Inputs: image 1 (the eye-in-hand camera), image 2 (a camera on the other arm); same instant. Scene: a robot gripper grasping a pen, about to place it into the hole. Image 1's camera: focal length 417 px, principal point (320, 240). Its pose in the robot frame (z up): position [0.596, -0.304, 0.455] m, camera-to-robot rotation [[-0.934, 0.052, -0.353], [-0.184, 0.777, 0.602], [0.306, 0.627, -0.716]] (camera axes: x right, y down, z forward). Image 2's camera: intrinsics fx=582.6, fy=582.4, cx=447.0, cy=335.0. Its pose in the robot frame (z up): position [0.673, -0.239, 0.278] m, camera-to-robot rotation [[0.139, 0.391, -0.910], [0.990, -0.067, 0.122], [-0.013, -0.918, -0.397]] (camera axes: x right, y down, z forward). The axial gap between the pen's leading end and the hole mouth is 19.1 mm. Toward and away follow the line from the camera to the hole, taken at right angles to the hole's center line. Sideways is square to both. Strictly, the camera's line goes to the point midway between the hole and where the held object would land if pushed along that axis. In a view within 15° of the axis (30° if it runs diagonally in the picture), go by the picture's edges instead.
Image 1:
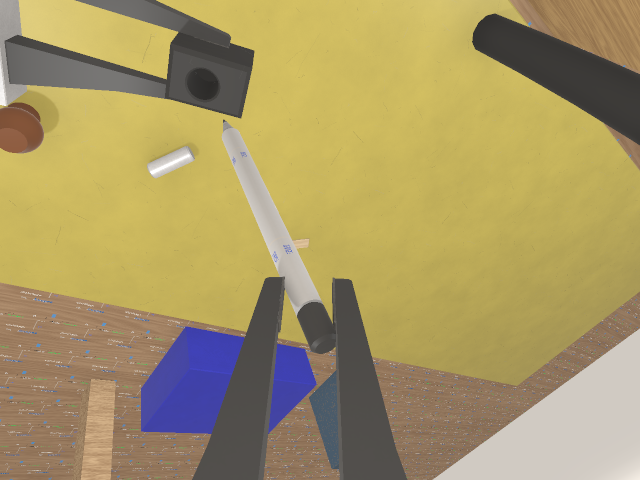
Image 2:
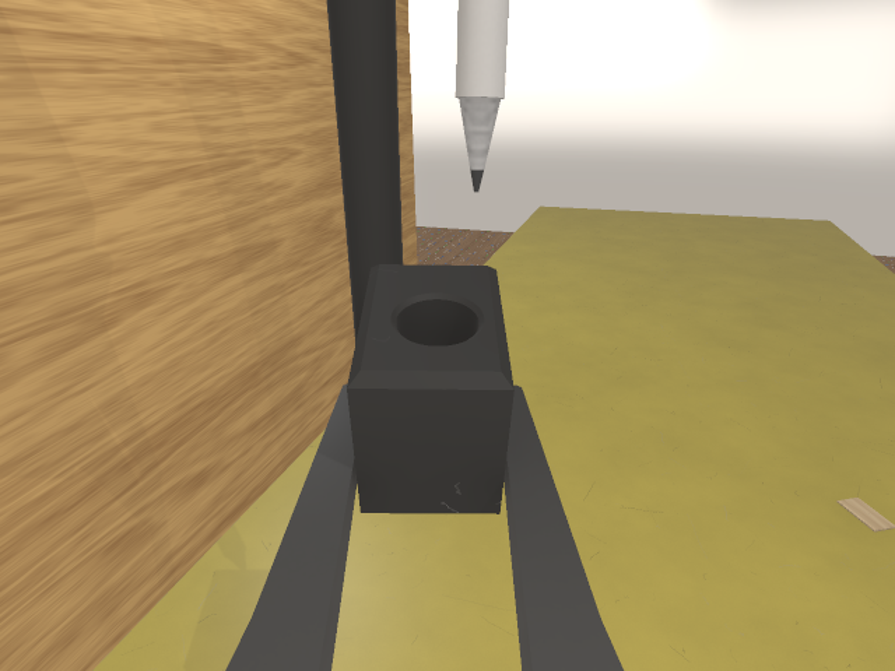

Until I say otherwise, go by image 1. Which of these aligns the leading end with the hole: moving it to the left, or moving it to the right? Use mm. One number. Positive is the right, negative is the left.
-14.2

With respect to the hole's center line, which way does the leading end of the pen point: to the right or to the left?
left

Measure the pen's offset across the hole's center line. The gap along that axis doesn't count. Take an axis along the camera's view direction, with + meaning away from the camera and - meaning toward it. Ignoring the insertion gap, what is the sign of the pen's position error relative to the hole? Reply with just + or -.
+

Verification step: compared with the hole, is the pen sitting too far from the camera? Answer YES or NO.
YES
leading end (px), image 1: (223, 120)
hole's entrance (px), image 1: (202, 85)
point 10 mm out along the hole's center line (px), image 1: (199, 92)
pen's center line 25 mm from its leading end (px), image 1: (235, 146)
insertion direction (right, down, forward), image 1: [-0.09, -0.62, 0.78]
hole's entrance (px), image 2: (437, 317)
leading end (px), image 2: (476, 192)
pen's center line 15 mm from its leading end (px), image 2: (479, 105)
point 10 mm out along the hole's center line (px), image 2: (438, 270)
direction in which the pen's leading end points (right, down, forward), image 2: [-0.02, 0.95, 0.32]
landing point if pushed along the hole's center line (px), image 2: (471, 280)
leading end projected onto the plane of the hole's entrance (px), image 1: (227, 105)

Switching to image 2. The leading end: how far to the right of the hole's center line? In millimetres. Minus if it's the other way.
+6.4
